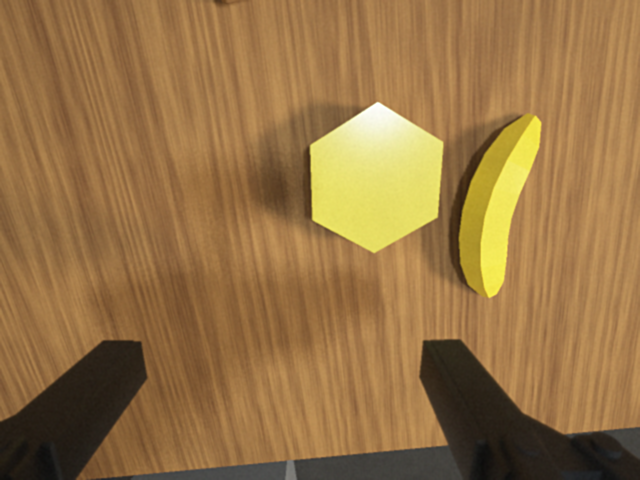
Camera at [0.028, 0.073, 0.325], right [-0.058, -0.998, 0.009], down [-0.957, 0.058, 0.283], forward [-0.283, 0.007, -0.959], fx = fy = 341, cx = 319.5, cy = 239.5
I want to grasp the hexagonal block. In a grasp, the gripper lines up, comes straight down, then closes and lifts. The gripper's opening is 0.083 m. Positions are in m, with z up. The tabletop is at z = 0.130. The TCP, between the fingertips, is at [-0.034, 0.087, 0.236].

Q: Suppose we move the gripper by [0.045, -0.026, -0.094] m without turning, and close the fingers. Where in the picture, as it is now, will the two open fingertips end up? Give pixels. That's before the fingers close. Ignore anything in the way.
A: [262, 173] and [419, 173]

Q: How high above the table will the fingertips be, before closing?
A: 0.012 m

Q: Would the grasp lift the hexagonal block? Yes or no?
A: No

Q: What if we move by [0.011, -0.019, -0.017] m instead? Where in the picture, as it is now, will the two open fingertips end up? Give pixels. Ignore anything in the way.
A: [218, 297] and [462, 296]

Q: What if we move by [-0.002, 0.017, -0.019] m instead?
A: [125, 334] and [358, 333]

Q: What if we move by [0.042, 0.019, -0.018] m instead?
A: [84, 214] and [346, 214]

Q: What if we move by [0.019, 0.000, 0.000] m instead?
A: [131, 300] and [422, 300]
